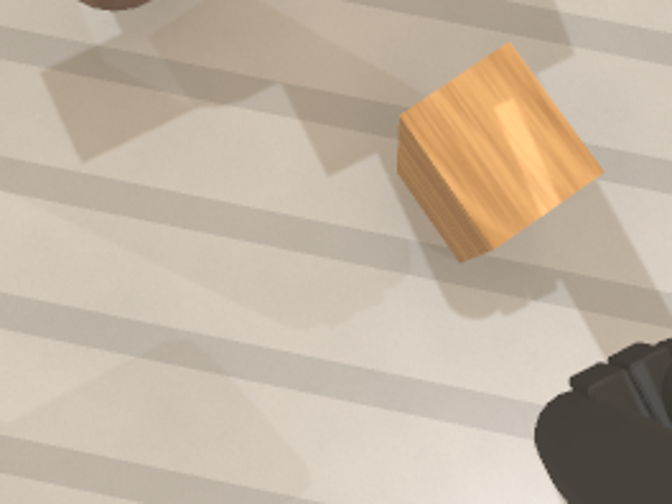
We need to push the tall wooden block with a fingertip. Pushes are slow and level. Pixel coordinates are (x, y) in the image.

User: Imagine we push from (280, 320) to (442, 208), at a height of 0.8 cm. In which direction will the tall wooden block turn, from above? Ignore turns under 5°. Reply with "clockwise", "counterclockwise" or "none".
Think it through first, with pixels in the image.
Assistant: In the image, it goes mostly right.
The center of mass is at (480, 172). Projected to the push's height, it's at (468, 187).
The push's line passes through the center of mass.
Pushing right, through the center of mass, slides it with almost no turn.
Answer: none
